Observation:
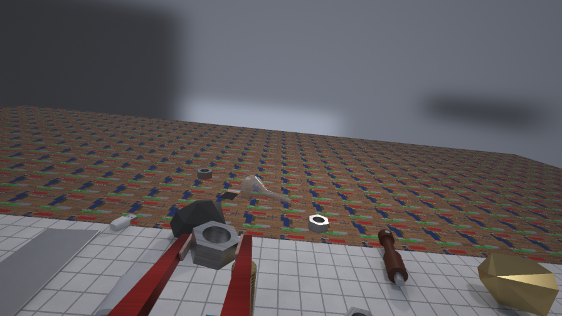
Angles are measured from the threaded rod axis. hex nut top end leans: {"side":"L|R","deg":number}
{"side":"R","deg":9}

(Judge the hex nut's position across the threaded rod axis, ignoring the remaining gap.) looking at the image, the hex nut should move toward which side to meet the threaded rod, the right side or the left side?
the right side

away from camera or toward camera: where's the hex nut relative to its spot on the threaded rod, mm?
away from camera, 4 mm

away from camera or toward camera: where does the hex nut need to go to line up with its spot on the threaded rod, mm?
toward camera, 4 mm

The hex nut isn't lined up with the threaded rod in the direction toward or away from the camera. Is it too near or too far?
Too far
